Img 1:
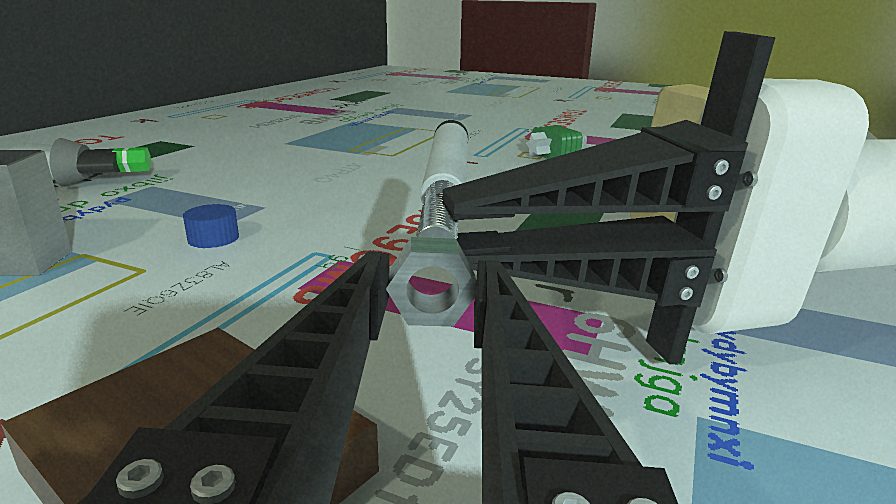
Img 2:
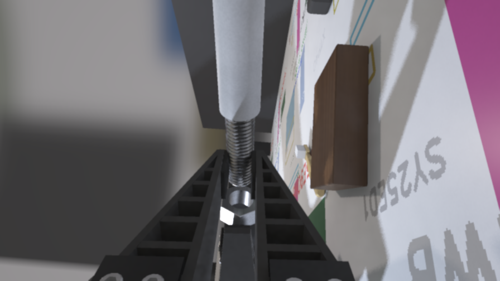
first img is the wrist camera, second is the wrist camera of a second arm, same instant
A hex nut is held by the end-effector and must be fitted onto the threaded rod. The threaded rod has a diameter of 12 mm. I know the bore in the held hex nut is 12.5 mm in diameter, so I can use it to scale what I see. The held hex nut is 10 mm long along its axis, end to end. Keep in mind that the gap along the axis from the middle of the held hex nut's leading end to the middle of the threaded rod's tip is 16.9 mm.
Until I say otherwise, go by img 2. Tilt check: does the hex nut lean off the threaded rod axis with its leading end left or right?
right
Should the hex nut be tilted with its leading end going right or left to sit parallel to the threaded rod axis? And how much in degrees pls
4° left
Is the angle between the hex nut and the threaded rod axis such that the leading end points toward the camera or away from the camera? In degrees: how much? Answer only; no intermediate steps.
5° away
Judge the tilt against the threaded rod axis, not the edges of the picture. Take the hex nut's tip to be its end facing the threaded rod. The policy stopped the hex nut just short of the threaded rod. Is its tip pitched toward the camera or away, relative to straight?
Its tip is pitched away from the camera.
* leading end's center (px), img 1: (431, 272)
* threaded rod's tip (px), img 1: (435, 244)
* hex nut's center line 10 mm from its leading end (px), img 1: (432, 290)
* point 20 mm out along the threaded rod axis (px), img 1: (430, 278)
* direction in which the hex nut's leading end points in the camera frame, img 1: [-0.05, -0.38, 0.92]
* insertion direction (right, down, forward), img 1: [0.04, -0.43, 0.90]
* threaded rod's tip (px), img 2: (240, 177)
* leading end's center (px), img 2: (240, 199)
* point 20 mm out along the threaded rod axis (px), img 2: (240, 202)
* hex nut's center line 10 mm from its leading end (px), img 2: (239, 212)
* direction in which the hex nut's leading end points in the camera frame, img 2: [0.08, -0.79, -0.61]
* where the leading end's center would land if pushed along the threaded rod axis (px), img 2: (240, 177)
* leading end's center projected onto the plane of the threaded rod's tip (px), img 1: (435, 244)
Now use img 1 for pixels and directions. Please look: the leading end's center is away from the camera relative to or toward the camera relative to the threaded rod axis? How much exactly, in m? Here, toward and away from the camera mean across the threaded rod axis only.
0.0001 m away
